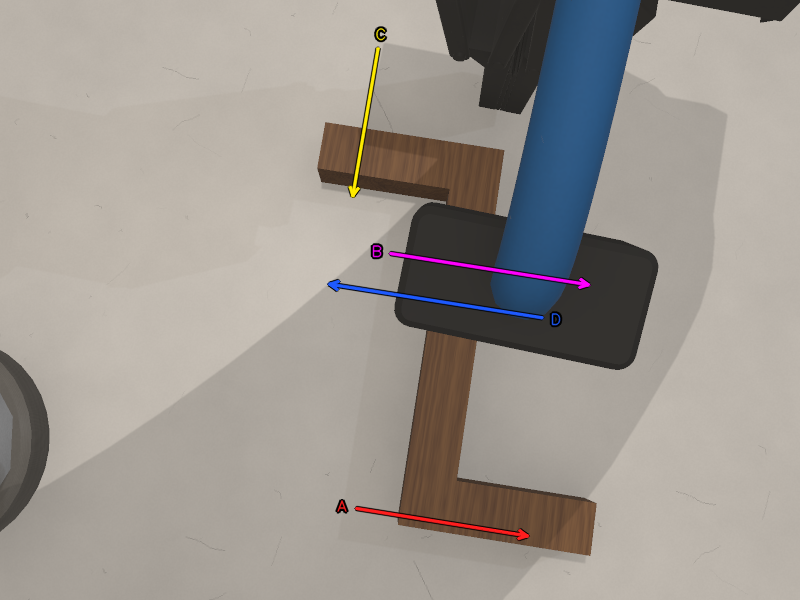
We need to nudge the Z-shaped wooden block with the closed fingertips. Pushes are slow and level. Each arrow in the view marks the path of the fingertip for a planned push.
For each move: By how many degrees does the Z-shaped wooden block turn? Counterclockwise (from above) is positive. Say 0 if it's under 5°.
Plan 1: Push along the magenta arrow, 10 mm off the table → -40
